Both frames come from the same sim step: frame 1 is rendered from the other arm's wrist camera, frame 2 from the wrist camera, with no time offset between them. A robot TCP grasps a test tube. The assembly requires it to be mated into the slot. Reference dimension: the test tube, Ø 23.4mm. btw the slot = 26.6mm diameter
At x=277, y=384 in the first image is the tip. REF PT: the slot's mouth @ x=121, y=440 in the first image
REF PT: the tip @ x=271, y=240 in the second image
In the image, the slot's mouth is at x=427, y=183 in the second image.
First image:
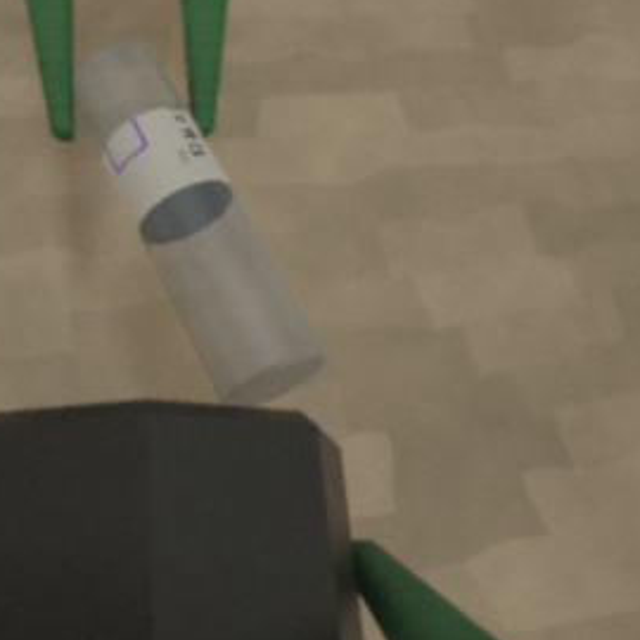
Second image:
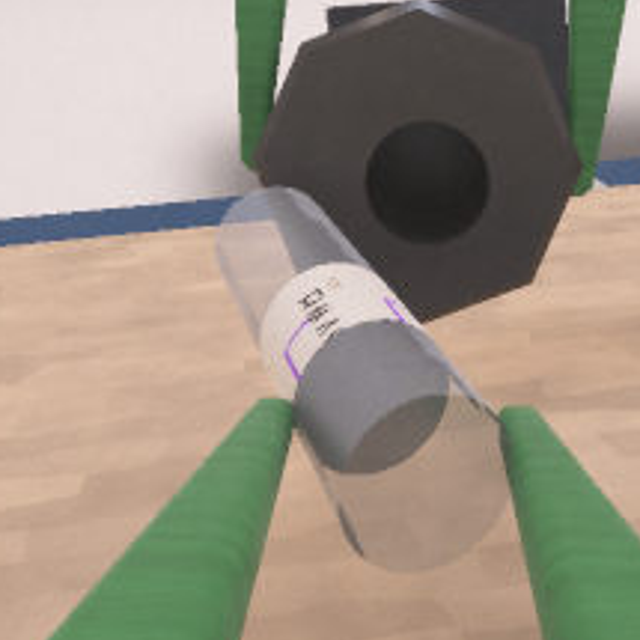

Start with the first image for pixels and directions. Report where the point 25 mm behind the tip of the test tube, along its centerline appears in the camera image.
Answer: x=221, y=280
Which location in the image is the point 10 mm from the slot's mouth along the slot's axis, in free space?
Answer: x=121, y=384
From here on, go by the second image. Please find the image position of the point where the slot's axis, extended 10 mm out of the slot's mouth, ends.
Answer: x=427, y=191
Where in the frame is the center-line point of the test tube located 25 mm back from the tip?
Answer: x=302, y=289
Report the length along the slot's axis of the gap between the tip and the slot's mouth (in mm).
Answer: 12.2
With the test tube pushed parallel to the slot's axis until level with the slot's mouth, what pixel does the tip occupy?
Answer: x=279, y=227
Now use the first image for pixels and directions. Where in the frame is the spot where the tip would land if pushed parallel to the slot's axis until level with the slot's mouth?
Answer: x=283, y=447
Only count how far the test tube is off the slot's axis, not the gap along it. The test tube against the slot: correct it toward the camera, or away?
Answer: toward the camera
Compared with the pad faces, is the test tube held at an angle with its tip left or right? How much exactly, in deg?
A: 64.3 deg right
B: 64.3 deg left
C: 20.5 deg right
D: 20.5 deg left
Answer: C
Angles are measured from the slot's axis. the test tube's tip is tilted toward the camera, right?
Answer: yes
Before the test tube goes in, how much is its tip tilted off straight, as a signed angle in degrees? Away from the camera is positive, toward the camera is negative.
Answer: -4.6°
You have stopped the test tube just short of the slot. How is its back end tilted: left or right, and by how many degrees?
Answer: Left, 22.5°
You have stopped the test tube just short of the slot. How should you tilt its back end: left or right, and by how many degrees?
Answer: Right, 22.5°
